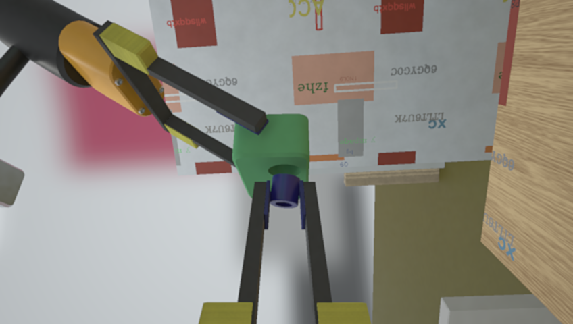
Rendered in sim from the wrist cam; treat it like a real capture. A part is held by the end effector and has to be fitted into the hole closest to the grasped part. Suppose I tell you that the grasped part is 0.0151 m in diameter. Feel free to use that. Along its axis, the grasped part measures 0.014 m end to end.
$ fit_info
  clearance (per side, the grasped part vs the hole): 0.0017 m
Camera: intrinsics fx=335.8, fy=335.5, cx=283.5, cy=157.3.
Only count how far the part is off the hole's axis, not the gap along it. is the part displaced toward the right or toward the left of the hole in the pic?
toward the right

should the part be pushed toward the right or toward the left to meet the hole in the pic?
toward the left

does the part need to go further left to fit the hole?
yes

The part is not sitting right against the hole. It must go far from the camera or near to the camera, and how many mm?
Far from the camera, by 3.7 mm.

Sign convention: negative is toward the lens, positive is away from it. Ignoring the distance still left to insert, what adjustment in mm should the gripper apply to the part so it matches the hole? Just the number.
3.7

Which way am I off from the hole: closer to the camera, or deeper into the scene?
Closer to the camera.

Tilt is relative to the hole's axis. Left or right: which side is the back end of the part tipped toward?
Left

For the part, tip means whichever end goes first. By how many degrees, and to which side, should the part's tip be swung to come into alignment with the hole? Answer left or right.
6 degrees, left

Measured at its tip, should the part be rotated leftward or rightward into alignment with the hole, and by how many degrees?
Leftward, 6°
